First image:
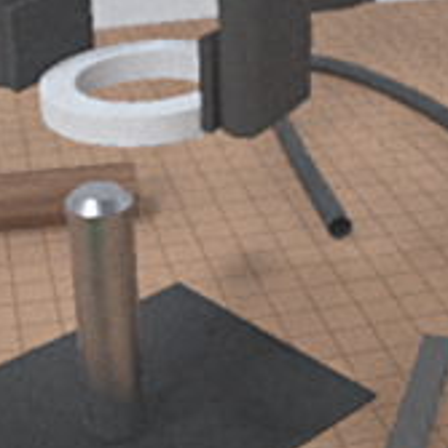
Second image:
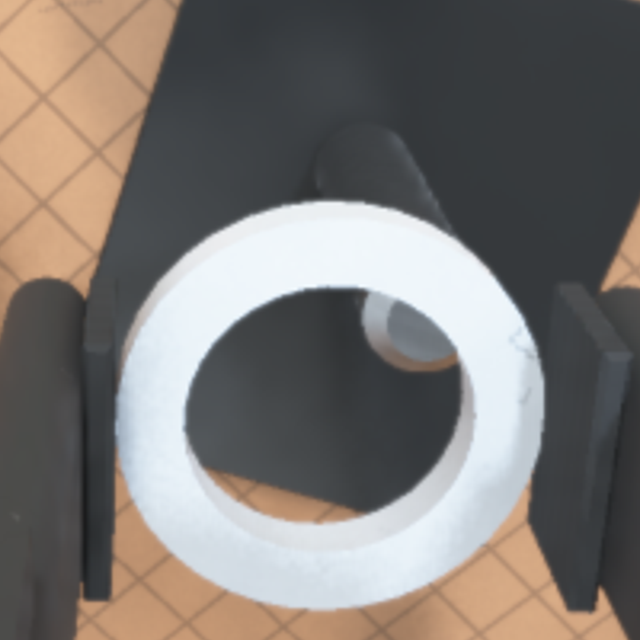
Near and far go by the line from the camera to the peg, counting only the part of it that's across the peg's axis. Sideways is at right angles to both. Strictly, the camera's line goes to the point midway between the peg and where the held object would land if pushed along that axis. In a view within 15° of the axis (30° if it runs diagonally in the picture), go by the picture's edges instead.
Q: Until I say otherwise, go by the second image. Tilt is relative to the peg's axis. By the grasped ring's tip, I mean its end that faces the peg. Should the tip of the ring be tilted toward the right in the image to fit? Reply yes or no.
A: yes
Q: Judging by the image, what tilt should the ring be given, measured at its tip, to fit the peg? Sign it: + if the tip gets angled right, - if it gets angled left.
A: 2°
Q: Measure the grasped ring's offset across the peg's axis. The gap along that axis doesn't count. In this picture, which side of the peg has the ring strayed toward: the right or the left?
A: It has strayed toward the left.
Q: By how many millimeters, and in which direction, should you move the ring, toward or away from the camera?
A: 4.8 mm away from the camera
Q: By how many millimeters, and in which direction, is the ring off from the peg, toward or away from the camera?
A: 4.8 mm toward the camera
